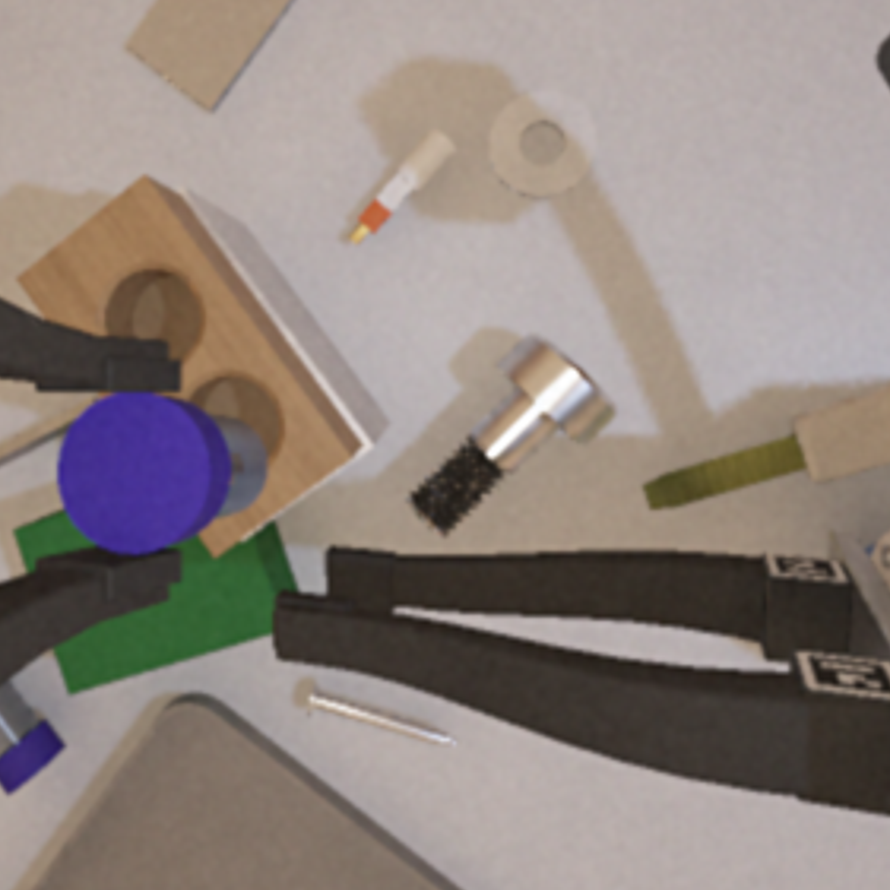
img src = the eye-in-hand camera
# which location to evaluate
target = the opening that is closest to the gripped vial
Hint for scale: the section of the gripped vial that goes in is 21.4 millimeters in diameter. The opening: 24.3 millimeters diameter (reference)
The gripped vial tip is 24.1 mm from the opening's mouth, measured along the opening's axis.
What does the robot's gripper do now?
Tilt the gripped vial's back end 2° right and 6° down in the image, pivoting on its tip. Shift the gripped vial 4.0 mm left and 6.2 mm up in the image. Then push it straight in.
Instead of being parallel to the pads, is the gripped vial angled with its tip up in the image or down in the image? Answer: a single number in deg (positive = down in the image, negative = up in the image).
+4
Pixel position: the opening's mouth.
x=228, y=427
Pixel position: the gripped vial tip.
x=220, y=465
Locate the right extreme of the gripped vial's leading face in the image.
x=264, y=466
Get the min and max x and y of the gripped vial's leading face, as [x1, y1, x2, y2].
[176, 420, 264, 511]
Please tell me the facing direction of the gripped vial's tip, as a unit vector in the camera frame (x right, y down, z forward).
[0.20, 0.06, 0.98]
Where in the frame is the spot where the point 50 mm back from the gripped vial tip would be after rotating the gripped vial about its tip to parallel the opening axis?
x=144, y=505
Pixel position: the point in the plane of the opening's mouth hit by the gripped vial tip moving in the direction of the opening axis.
x=244, y=453
